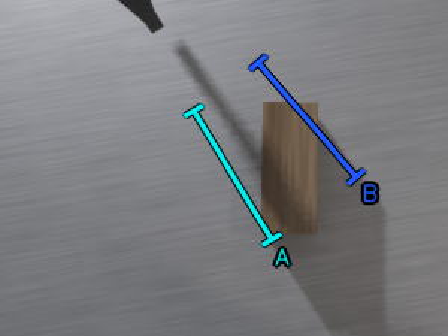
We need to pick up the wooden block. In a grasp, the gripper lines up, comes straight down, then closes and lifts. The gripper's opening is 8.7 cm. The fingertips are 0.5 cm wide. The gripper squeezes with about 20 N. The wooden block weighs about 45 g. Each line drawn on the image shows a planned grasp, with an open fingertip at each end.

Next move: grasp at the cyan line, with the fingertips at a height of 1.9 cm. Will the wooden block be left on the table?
Yes
